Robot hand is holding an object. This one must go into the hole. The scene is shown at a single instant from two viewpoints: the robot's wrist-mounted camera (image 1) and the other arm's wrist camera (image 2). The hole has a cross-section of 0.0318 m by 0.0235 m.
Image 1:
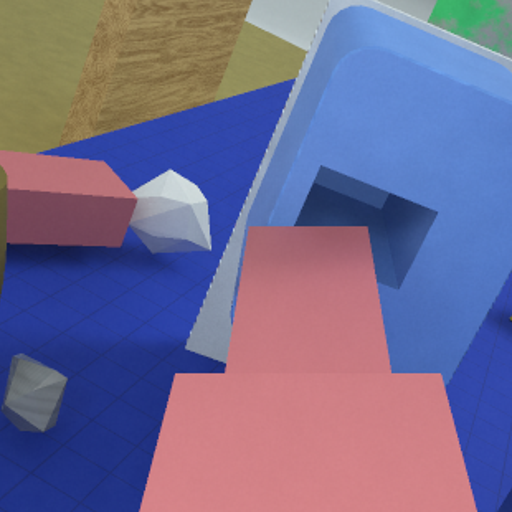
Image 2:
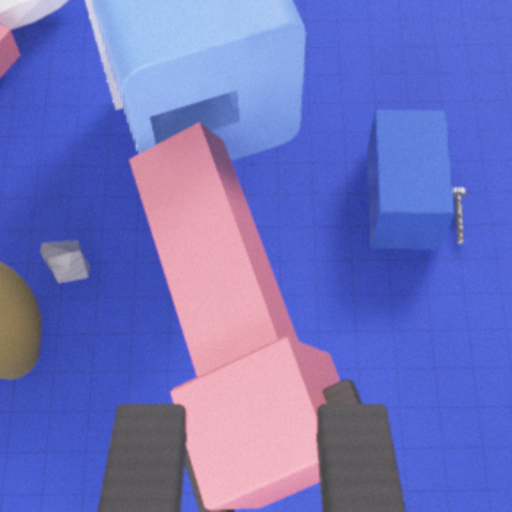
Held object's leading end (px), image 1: [308, 264]
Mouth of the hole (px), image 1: [360, 229]
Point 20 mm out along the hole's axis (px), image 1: [365, 262]
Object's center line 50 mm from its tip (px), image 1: [308, 369]
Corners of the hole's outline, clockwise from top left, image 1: [320, 165], [438, 212], [398, 290], [284, 246]
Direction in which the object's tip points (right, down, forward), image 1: [0.00, -0.39, 0.92]
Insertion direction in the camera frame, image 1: [0.00, -0.39, 0.92]
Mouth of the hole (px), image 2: [196, 119]
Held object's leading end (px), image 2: [177, 149]
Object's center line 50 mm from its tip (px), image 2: [220, 274]
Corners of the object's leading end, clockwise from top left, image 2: [129, 159], [199, 122], [223, 140], [156, 175]
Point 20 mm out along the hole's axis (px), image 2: [213, 167]
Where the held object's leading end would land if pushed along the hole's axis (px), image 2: [175, 143]
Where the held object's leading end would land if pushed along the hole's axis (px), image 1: [308, 260]

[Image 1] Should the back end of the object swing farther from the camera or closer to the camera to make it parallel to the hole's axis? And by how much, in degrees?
0°

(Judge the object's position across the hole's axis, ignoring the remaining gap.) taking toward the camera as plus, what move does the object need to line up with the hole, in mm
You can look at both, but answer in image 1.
+7.4 mm

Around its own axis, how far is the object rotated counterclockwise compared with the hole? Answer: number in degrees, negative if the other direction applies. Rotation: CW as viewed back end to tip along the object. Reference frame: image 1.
23

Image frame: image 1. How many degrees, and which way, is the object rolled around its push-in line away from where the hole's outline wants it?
23° counterclockwise.
